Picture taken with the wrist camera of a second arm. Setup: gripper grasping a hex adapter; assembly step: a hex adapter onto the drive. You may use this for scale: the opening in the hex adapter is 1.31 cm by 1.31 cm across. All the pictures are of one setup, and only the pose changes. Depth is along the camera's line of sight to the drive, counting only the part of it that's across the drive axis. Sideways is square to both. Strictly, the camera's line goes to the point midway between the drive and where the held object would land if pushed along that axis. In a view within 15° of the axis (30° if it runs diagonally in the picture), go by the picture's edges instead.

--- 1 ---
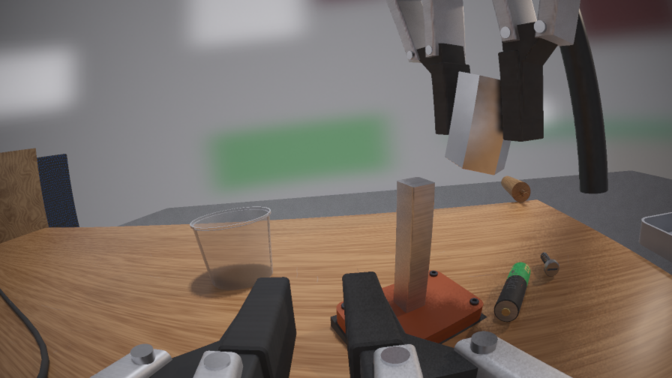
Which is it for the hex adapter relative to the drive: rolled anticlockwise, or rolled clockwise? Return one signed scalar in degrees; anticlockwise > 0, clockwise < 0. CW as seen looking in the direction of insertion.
18
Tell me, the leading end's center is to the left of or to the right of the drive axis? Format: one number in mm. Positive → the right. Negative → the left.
26.7
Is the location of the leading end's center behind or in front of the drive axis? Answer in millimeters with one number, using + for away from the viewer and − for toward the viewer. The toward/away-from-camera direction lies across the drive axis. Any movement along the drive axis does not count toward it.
12.4
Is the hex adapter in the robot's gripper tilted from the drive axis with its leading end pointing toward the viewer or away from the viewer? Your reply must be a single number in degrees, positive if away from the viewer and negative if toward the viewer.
5
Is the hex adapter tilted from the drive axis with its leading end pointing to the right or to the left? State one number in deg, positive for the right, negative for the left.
-9
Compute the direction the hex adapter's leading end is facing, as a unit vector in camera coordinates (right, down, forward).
[-0.08, 0.90, 0.42]
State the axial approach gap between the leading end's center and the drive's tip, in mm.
7.0 mm

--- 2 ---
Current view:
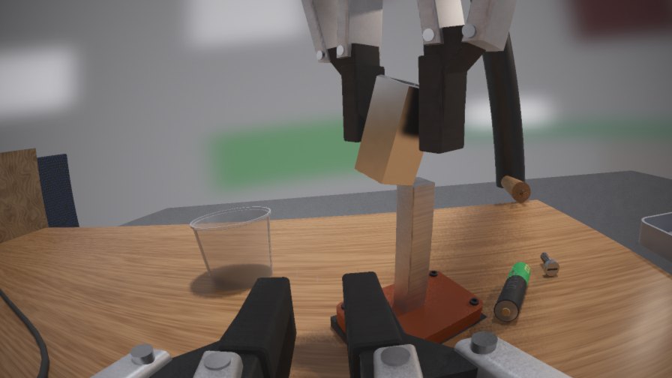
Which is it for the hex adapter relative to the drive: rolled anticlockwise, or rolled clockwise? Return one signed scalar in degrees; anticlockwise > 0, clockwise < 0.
-8
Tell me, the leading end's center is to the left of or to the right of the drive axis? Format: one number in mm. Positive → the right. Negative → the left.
-13.7
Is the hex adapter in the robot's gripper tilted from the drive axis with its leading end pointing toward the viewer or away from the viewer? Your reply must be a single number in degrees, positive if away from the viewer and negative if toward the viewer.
7
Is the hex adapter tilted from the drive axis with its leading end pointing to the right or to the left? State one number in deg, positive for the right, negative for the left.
-16
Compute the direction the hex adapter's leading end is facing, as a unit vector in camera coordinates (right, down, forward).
[-0.20, 0.87, 0.45]
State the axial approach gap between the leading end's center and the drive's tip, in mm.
4.4 mm

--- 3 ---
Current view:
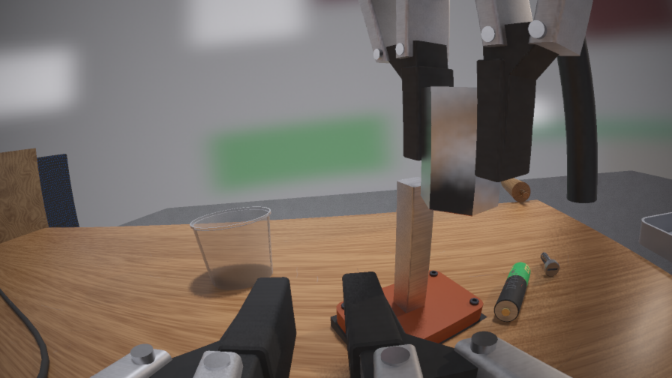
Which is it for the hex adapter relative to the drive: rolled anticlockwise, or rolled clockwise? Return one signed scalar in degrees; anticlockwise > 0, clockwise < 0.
2
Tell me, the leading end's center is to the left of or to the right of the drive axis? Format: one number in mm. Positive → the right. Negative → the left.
17.5
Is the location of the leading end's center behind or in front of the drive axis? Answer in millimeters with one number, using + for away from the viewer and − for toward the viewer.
-24.2
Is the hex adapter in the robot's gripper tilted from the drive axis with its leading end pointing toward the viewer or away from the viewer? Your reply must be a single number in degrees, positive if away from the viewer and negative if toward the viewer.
0
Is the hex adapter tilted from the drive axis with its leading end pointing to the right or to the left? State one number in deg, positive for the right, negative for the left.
0
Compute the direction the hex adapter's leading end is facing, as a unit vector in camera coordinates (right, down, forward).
[0.05, 0.95, 0.30]
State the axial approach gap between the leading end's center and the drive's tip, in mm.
0.1 mm

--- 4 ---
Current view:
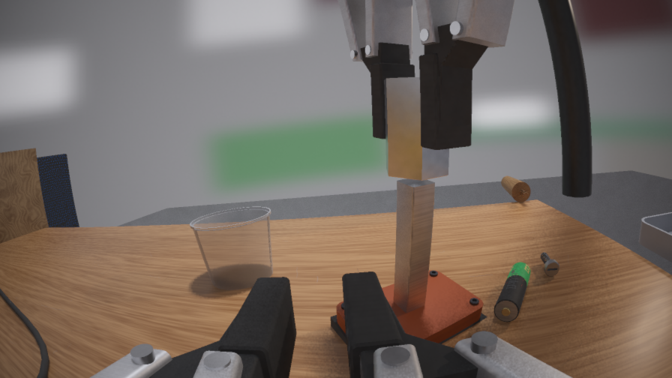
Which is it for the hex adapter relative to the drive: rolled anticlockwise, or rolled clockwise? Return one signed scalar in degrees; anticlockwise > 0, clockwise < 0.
0
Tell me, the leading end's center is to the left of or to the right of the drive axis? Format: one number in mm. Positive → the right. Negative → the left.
0.0
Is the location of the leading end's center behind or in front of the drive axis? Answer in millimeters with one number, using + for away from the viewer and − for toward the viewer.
0.0
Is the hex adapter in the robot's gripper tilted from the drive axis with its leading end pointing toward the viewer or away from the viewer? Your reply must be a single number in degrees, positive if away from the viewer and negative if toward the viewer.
0
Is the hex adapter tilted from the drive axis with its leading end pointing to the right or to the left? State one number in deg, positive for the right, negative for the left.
0
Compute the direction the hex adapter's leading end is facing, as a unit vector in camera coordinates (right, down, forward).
[0.05, 0.95, 0.30]
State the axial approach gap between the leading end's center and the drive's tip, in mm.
4.5 mm

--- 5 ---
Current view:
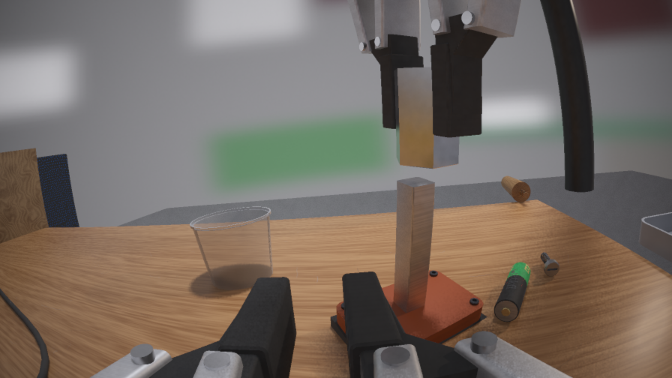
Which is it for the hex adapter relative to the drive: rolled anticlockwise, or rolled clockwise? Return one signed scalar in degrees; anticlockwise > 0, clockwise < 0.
0
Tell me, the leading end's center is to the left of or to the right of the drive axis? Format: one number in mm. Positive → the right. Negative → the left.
4.5
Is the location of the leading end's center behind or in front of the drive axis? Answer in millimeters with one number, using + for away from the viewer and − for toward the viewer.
3.2
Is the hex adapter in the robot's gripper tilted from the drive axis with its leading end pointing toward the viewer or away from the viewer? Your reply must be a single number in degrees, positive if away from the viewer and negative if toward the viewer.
1
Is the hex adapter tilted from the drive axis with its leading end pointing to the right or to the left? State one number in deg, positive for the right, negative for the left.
0
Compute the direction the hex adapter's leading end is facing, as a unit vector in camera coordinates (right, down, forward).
[0.06, 0.95, 0.32]
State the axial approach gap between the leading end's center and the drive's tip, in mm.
8.8 mm

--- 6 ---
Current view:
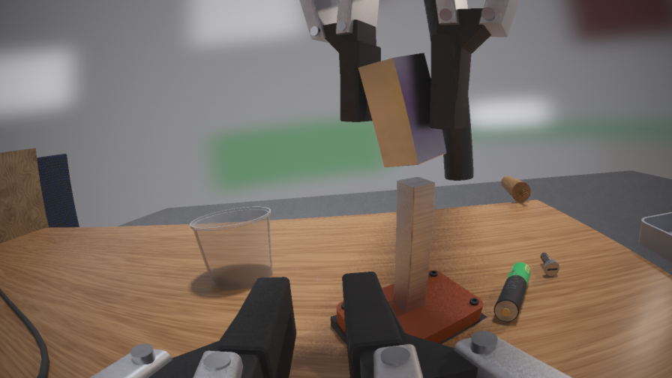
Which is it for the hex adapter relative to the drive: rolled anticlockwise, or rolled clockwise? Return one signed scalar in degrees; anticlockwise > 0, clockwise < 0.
-1
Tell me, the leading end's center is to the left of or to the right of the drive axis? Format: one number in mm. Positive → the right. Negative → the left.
-1.3
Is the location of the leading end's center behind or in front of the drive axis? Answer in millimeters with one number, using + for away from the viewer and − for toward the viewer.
-5.2
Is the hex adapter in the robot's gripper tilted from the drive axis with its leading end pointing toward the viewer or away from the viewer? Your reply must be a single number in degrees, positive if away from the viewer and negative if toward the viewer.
4
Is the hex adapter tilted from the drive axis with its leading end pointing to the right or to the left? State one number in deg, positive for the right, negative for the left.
12
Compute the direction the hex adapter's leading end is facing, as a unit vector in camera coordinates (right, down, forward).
[0.27, 0.92, 0.30]
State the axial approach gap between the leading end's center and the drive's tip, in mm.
12.4 mm

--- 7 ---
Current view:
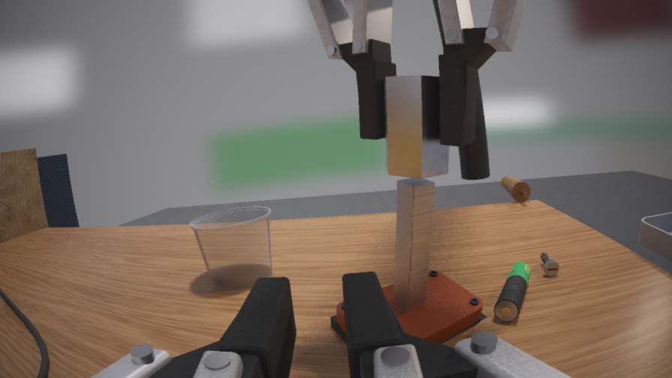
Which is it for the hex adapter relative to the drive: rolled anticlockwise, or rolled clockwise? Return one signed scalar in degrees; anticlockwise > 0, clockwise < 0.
0
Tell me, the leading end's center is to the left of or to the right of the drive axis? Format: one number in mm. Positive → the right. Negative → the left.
-0.1
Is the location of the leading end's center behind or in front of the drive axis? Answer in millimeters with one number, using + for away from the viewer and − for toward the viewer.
-0.1
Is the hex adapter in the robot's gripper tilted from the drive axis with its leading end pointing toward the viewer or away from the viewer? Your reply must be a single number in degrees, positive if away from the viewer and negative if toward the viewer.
0
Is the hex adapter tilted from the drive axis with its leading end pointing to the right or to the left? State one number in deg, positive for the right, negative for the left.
0
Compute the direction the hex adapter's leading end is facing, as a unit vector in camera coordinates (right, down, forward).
[0.05, 0.95, 0.30]
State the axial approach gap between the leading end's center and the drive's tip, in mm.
5.1 mm

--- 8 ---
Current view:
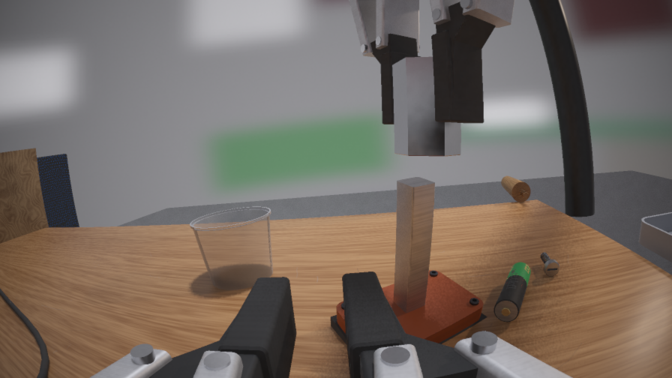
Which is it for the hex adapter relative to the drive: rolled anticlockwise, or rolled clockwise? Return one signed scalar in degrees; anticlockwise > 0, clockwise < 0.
17
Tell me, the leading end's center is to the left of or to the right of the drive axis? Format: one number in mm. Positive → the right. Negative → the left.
4.9
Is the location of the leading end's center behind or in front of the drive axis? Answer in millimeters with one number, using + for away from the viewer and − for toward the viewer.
2.0
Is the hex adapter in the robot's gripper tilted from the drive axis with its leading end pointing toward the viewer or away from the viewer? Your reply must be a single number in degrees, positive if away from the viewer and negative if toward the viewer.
-7
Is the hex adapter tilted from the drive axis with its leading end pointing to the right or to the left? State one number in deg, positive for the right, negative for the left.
1
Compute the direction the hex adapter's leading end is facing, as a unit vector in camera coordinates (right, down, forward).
[0.03, 0.98, 0.19]
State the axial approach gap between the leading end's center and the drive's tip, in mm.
12.0 mm
